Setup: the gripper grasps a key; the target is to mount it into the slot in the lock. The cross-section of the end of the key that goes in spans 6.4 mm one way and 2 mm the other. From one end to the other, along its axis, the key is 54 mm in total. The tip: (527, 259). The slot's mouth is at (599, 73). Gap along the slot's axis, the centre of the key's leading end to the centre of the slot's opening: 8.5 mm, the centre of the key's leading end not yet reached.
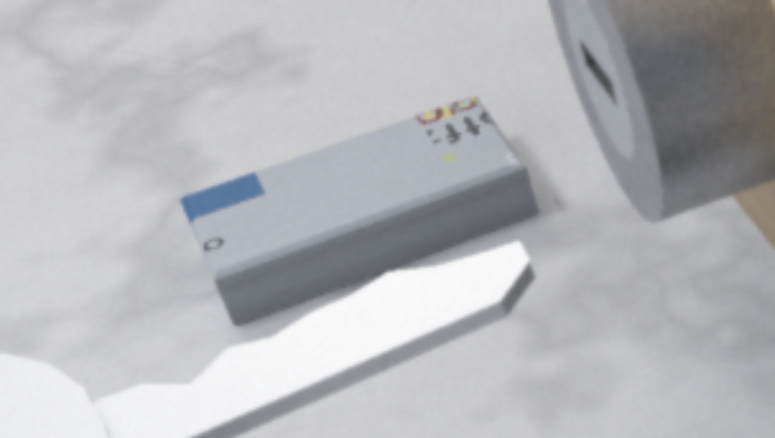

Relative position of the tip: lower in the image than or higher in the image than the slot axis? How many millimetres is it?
Lower, 10 mm
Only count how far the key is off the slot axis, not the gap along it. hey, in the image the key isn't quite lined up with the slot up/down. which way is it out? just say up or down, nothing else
down
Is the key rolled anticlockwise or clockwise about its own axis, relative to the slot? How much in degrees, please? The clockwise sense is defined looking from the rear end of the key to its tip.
Clockwise, 13°
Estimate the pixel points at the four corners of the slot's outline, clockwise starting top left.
(579, 37), (612, 80), (619, 109), (586, 66)
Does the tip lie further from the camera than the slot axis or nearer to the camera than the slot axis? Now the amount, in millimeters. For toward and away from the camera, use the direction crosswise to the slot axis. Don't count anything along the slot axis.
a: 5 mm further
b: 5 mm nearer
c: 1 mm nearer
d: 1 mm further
a
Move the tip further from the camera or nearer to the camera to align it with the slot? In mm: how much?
Nearer, 5 mm
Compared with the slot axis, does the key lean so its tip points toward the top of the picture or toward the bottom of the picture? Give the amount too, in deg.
Up, 4°
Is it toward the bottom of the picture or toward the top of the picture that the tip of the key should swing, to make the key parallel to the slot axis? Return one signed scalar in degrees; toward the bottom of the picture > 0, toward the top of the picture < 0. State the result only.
4
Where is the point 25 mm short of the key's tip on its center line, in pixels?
(185, 409)
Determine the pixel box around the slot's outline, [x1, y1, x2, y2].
[579, 37, 619, 109]
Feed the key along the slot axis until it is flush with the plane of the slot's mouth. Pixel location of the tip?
(639, 219)
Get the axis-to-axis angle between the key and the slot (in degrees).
6°
